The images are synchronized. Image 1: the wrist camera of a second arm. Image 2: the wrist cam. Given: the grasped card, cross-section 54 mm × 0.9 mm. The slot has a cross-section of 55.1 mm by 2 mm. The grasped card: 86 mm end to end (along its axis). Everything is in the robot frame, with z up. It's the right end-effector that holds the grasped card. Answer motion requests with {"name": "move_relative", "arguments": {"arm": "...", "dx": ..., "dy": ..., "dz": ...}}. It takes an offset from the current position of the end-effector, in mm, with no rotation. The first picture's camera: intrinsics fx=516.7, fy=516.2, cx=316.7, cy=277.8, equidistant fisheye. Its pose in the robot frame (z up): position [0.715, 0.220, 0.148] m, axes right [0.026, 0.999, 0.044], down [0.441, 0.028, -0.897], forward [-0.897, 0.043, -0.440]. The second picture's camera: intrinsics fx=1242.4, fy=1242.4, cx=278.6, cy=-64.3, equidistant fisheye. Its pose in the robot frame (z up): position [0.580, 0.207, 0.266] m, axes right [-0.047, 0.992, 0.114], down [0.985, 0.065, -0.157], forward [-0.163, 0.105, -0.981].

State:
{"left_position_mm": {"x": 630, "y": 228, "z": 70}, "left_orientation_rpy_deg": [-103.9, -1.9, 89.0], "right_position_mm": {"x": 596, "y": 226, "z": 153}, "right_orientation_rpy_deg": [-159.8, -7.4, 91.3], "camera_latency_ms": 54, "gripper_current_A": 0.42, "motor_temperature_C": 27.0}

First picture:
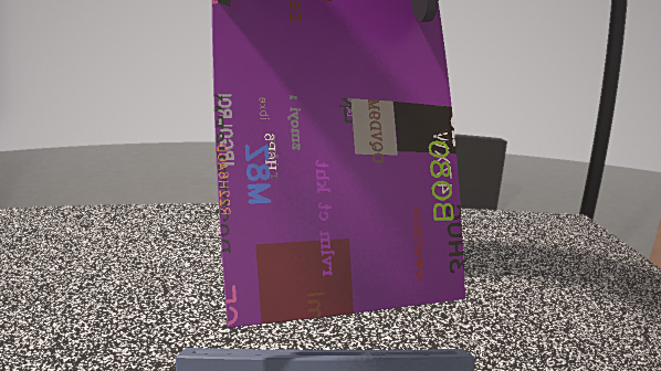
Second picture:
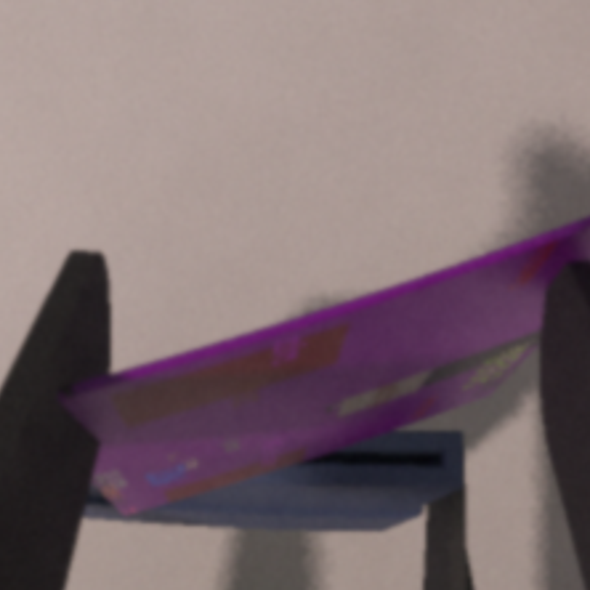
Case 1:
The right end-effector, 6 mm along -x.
{"name": "move_relative", "arguments": {"arm": "right", "dx": -6, "dy": 0, "dz": 0}}

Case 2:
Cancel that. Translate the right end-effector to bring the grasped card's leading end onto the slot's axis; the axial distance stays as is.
{"name": "move_relative", "arguments": {"arm": "right", "dx": -1, "dy": -7, "dz": -1}}
